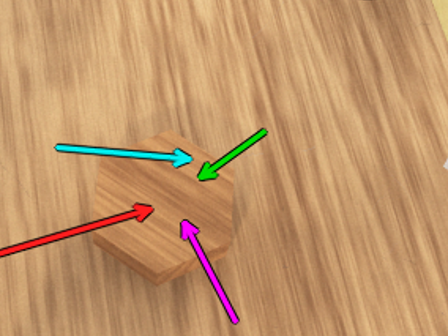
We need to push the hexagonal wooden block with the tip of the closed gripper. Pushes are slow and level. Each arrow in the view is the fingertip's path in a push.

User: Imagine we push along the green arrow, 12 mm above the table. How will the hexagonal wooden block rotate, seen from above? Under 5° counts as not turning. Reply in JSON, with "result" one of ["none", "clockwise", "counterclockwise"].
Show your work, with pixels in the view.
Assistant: The push goes from [264, 131] to [201, 177].
In the view, it goes mostly left.
The center of mass is at [163, 206].
The push's line passes through the center of mass.
Pushing left, through the center of mass, slides it with almost no turn.
Answer: {"result": "none"}
